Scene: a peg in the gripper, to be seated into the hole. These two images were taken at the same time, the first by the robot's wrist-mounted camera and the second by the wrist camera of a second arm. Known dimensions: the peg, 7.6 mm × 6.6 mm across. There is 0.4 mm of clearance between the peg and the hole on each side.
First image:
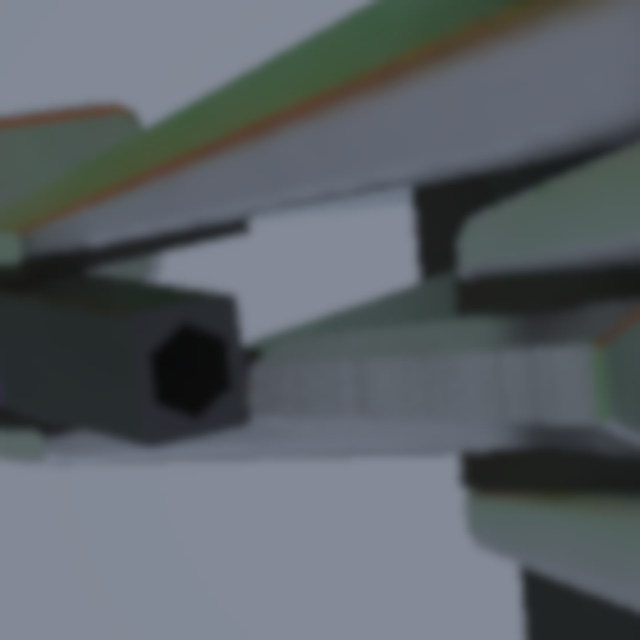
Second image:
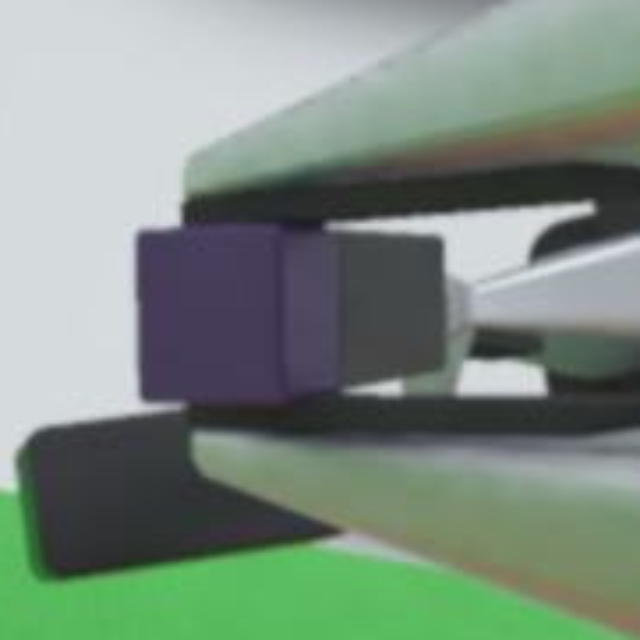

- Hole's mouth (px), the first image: (191, 370)
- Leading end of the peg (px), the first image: (292, 387)
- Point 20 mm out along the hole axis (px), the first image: (319, 397)
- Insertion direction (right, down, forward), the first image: [-0.59, -0.11, 0.80]
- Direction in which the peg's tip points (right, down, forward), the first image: [-0.32, 0.00, 0.95]
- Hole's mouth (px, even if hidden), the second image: (386, 304)
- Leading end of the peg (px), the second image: (439, 304)
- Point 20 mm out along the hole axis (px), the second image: (449, 300)
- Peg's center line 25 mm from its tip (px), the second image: (434, 340)
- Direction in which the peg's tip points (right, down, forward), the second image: [-0.09, -0.13, -0.99]
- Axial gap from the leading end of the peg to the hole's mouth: 16 mm
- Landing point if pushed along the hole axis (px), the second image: (388, 307)
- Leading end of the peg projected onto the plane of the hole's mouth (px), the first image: (192, 366)
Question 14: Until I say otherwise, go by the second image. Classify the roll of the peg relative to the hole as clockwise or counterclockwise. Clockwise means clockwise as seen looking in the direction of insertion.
Clockwise
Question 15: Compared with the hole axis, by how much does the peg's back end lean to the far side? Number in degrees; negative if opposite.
17.3
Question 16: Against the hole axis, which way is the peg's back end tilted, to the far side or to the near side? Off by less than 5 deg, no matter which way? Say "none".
Far side
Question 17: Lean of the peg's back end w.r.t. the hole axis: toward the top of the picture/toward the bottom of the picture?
Down
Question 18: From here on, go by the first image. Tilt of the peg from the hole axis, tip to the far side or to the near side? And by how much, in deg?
Far side, 19.2 deg
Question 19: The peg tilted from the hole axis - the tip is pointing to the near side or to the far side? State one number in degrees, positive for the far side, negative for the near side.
19.2
